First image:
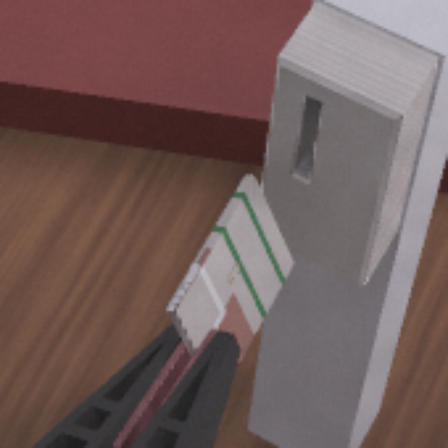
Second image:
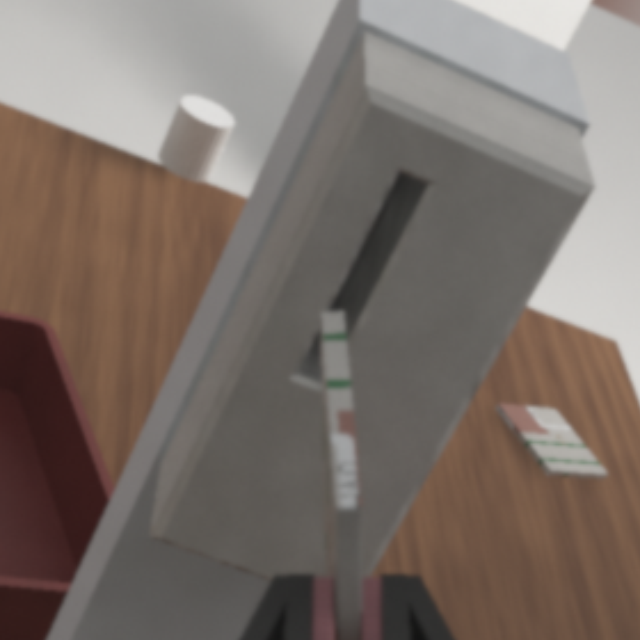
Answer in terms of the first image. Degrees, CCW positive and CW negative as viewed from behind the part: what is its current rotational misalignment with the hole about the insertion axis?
25°

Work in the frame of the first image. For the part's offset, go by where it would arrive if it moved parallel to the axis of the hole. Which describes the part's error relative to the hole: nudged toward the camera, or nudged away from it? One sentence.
It's nudged away from the camera.

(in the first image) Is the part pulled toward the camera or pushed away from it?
pushed

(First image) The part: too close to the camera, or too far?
Too far

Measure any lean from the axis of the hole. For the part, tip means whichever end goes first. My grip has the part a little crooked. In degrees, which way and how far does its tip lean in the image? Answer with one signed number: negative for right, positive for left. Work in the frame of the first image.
3°

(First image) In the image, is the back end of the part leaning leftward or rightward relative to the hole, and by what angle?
Rightward, 3°

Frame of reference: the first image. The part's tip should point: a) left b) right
b
